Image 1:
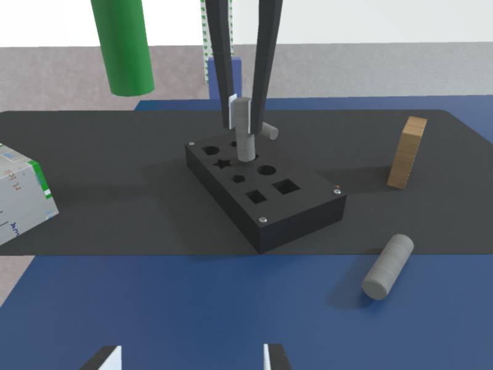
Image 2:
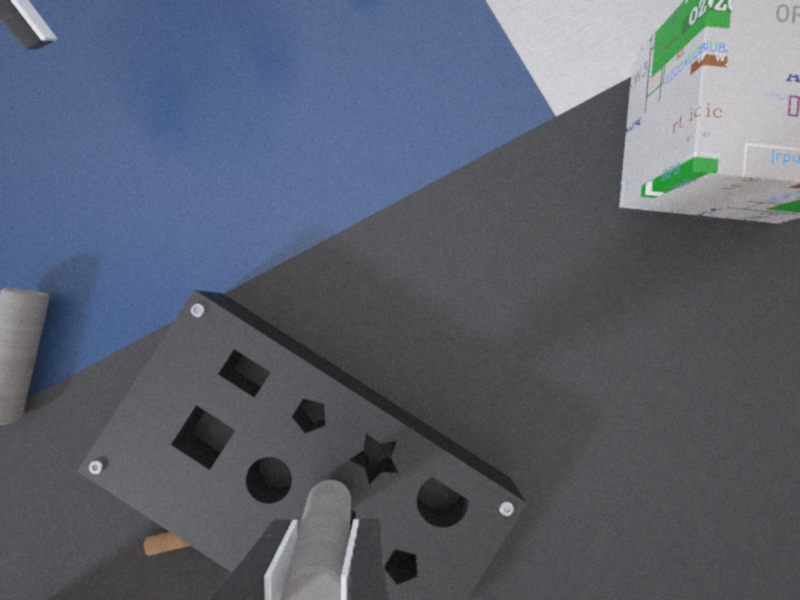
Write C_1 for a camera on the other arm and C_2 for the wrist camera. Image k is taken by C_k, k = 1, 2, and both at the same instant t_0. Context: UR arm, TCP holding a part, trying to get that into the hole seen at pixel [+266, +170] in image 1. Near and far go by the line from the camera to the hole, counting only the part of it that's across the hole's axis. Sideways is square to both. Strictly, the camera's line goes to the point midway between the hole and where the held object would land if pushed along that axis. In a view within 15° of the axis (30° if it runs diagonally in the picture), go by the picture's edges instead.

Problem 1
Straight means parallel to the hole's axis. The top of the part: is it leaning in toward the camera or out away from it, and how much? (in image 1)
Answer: Out away from the camera, 4 degrees
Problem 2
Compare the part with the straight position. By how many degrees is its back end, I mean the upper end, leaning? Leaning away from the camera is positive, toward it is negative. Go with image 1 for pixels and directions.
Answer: +4°
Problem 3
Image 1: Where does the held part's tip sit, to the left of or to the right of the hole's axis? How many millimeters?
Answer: 17.7 mm left
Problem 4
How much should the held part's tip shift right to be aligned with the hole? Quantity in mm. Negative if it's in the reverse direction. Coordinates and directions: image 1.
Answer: +17.7
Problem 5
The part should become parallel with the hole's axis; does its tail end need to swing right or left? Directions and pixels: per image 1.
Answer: right
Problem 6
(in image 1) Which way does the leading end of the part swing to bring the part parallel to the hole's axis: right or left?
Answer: left
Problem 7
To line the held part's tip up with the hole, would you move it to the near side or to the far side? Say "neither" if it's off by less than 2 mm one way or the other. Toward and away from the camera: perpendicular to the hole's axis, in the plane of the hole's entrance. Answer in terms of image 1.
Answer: near side
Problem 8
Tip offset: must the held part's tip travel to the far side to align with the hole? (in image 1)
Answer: no
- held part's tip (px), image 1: (246, 158)
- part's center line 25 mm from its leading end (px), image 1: (244, 132)
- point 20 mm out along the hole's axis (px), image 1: (267, 149)
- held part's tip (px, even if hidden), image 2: (329, 500)
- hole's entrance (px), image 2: (268, 480)
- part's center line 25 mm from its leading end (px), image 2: (323, 537)
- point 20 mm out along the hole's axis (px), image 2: (250, 503)
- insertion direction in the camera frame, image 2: [0.01, 0.03, 1.00]
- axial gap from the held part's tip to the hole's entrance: 2.6 mm
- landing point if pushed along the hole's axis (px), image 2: (330, 497)
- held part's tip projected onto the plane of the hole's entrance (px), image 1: (246, 161)
